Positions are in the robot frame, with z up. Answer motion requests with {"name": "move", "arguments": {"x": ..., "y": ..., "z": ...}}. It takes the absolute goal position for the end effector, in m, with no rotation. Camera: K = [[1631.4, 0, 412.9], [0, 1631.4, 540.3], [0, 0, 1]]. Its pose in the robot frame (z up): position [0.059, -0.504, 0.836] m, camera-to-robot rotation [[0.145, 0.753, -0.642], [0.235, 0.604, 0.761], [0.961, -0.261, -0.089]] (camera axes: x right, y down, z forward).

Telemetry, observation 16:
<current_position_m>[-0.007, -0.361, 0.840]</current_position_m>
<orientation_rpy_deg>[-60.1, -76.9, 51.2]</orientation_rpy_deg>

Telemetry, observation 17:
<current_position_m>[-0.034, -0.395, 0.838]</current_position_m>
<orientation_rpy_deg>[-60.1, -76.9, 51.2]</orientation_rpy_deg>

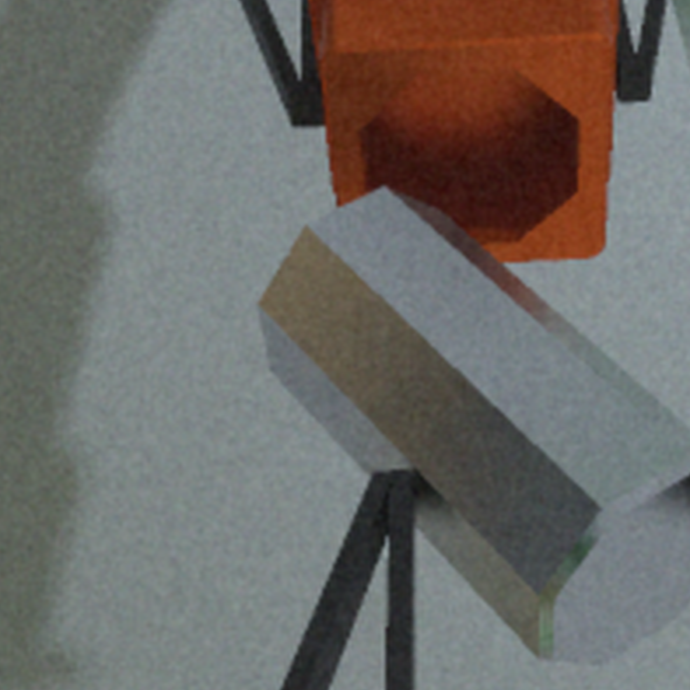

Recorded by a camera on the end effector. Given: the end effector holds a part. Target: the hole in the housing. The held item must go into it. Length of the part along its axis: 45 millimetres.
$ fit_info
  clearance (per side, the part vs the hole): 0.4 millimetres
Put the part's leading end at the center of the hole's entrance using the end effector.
{"name": "move", "arguments": {"x": -0.046, "y": -0.396, "z": 0.853}}
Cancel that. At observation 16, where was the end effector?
[-0.007, -0.361, 0.840]
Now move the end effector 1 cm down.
{"name": "move", "arguments": {"x": -0.034, "y": -0.395, "z": 0.828}}
